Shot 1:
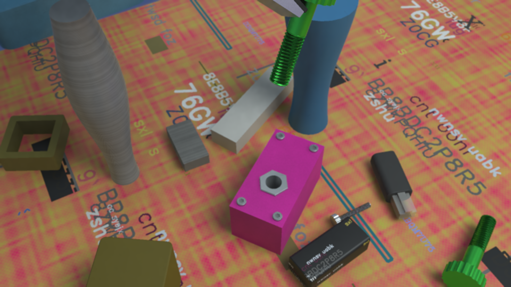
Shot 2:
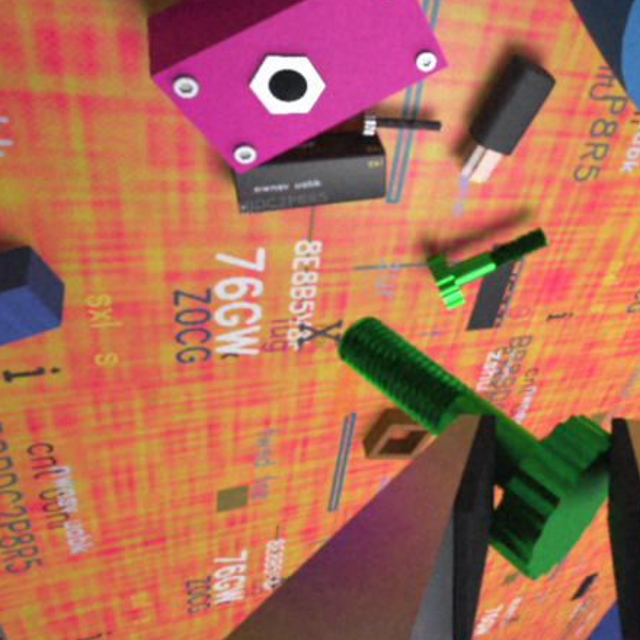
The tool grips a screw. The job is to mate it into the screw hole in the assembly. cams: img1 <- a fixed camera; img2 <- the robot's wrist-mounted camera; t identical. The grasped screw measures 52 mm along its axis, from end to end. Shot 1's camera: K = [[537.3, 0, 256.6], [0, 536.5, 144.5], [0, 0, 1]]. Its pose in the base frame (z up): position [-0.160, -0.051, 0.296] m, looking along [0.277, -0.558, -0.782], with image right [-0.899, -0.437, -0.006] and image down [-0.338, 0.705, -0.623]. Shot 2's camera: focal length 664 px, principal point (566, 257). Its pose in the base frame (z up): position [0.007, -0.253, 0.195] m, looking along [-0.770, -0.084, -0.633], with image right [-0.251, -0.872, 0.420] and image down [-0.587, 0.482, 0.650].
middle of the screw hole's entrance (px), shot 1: (273, 182)
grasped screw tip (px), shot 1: (278, 81)
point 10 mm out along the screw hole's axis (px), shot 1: (273, 172)
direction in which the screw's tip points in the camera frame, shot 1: [-0.29, 0.82, 0.49]
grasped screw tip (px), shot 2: (358, 338)
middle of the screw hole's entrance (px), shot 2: (288, 85)
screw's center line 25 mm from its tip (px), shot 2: (454, 412)
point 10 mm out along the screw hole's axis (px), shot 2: (294, 104)
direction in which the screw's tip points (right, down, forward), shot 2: [-0.78, -0.45, 0.44]
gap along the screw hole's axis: 90.2 mm
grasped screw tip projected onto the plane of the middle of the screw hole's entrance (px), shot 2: (284, 96)
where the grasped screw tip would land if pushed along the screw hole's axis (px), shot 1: (275, 186)

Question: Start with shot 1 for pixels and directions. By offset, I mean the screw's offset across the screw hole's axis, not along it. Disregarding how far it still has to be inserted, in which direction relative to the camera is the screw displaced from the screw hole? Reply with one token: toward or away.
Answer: toward

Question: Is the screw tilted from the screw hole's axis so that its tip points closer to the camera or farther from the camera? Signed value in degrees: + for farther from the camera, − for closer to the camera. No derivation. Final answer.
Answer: -21

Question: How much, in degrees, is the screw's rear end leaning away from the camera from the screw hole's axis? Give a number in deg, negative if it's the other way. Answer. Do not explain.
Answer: 21

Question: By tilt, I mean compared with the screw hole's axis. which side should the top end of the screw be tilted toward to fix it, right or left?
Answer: left

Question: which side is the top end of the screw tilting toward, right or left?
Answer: right

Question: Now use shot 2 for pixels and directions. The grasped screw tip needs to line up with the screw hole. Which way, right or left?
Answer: right
